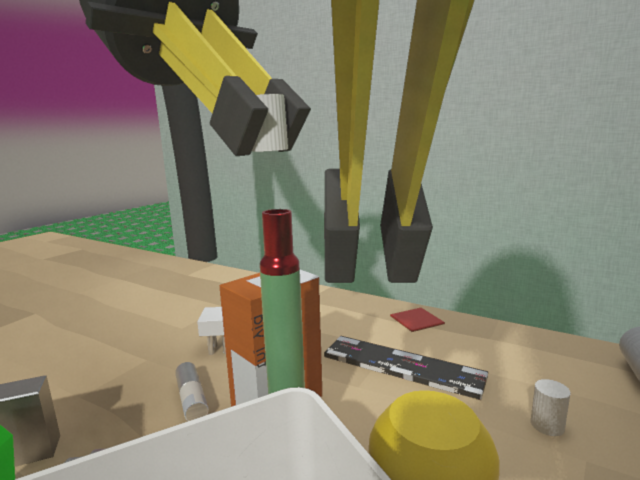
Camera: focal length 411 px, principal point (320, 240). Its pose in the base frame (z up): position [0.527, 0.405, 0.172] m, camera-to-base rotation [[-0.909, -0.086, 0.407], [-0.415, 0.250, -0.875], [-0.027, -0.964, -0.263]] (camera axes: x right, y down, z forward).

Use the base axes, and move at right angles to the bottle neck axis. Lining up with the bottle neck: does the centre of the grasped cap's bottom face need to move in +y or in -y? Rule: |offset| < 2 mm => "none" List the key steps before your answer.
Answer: Move right ≈ 1.6 mm, along [-0.86, -0.52, 0.00]
Move away from the camera ≈ -28.3 mm, along [0.52, -0.86, 0.00]
y: 1.6 × -0.52 + -28.3 × -0.86 = 23.5 mm
=> +y
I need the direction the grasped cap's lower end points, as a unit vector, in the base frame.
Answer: [-0.03, -0.01, -1.00]
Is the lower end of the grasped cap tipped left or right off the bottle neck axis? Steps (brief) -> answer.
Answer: Lower end at (269, 150)
20 mm back along its center line: (266, 107)
If it were straight, that would be at (267, 106)
The difference has a component of 1.2 px left
At about 2.12 px/mm, that's 1.2 / 2.12 = 0.6 mm
Its back end leans asin(0.6 / 20) = 2° that way, so its lower end points right
=> Right
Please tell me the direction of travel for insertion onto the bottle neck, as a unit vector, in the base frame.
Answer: [0.00, 0.00, -1.00]
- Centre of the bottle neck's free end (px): (276, 211)
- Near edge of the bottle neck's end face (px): (276, 214)
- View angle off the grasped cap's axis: 88°
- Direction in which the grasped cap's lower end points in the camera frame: [0.06, 0.96, 0.26]
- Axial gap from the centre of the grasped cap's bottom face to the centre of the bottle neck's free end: 24.9 mm
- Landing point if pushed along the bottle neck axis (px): (272, 200)
